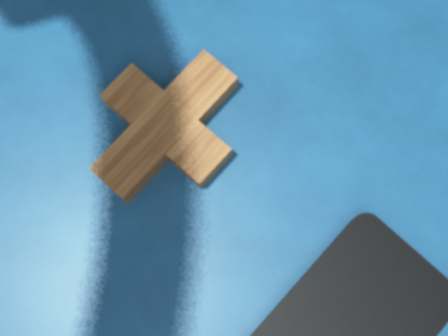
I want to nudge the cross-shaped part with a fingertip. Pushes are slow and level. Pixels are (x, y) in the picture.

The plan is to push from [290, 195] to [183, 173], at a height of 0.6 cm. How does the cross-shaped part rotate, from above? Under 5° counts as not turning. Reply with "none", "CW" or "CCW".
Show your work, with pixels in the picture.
In the picture, it goes mostly left.
The center of mass is at [166, 125].
The push's line passes below the center of mass.
Pushing left, below the center of mass, turns it clockwise.
Answer: CW
